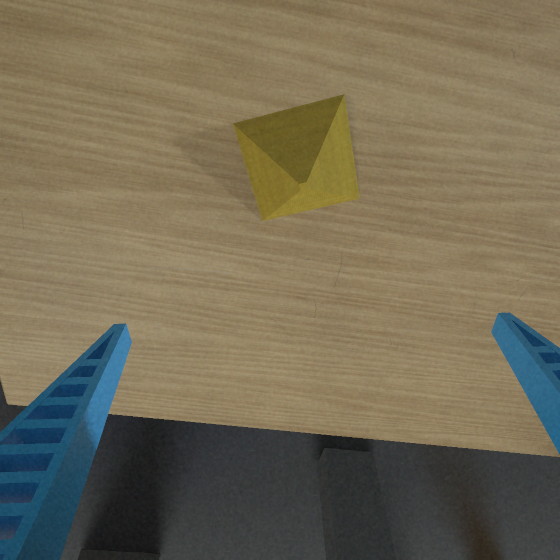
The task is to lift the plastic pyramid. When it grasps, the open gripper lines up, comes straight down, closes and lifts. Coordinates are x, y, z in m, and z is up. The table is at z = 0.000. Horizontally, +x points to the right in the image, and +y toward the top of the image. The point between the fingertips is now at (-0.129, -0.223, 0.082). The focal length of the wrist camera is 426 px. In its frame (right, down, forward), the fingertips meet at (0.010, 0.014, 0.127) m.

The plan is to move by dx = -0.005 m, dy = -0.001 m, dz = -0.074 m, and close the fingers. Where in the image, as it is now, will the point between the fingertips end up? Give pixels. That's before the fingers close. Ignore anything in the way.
(286, 217)

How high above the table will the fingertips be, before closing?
0.008 m

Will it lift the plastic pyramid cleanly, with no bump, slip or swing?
No.

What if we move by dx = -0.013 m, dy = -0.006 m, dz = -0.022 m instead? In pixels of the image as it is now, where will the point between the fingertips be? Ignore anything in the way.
(269, 297)

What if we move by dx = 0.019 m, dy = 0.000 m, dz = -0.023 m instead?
(361, 280)

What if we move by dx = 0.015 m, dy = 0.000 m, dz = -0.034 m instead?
(345, 264)

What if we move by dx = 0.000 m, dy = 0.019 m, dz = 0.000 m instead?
(315, 276)

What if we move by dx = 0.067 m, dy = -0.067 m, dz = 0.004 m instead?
(477, 462)

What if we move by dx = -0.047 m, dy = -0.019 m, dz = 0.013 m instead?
(155, 407)
